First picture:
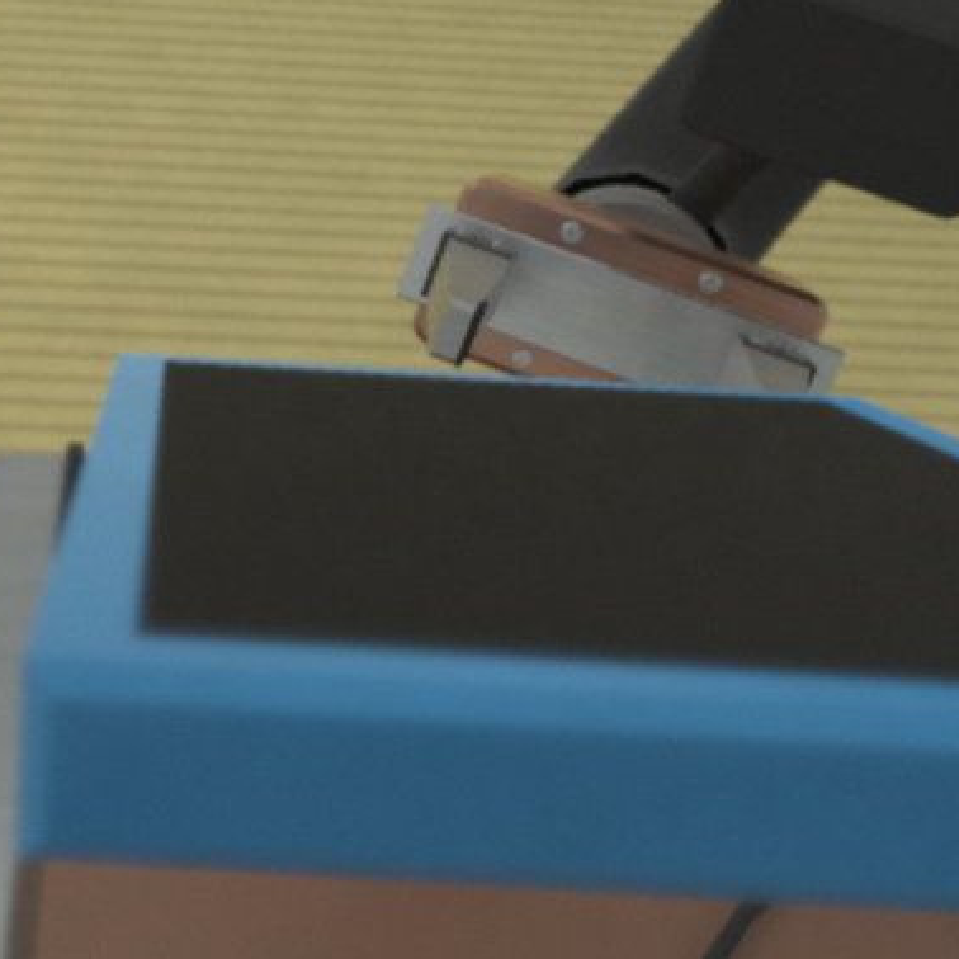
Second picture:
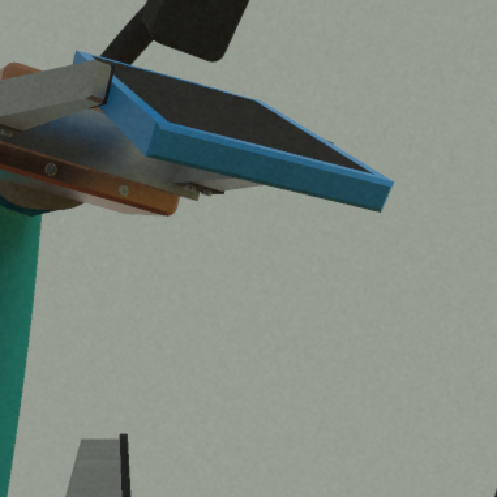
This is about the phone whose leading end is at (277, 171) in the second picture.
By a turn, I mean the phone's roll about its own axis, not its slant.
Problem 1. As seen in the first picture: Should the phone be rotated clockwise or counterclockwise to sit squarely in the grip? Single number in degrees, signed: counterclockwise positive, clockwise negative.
3.5

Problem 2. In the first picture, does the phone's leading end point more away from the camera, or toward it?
away

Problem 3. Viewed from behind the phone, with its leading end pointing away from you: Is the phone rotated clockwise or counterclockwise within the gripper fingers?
clockwise
